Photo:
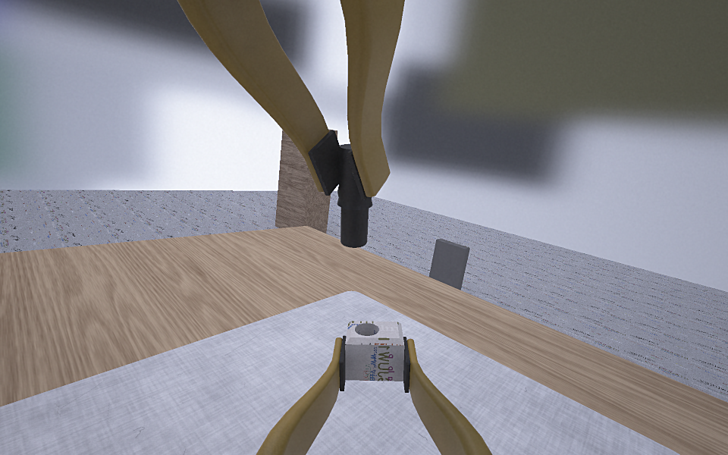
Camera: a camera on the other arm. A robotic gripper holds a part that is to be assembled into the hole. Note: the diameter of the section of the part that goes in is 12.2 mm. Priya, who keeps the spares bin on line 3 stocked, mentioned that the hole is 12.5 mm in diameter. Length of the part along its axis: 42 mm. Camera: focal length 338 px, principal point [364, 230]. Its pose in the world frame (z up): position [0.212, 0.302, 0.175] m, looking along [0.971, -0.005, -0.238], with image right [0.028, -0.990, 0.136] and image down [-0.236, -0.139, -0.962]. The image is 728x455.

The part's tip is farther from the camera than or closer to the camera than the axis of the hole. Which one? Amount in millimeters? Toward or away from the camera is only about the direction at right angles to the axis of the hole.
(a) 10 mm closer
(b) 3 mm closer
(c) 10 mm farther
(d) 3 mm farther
a

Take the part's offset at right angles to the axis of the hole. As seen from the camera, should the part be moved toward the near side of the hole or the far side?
far

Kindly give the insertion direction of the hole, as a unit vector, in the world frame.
[0.01, -0.13, -0.99]

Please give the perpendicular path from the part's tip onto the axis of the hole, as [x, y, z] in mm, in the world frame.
[9.9, -6.0, 0.9]

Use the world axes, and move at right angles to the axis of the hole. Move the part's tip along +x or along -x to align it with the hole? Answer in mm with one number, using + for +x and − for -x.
10

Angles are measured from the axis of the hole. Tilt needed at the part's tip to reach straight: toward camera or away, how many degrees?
Toward, 9°

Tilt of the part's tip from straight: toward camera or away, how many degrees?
Away, 9°

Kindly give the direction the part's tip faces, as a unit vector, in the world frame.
[0.17, -0.09, -0.98]
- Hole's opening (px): [367, 329]
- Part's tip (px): [353, 242]
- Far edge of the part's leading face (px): [354, 236]
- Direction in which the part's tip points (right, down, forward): [-0.04, 0.92, 0.40]
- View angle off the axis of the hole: 60 degrees
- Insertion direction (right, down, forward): [0.00, 0.97, 0.24]
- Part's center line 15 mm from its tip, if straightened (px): [353, 209]
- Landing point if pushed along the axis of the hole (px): [354, 339]
